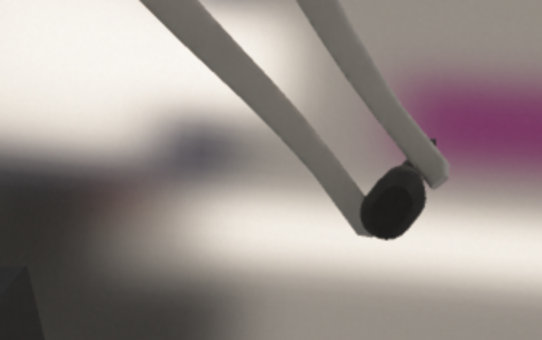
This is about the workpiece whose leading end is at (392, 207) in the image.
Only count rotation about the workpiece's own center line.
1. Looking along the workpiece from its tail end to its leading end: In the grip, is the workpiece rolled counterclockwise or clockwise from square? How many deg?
clockwise, 14 deg

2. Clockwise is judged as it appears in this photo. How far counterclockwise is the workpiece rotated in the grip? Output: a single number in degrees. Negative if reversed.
14

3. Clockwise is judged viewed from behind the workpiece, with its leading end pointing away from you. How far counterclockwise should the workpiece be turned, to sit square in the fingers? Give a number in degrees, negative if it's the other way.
14
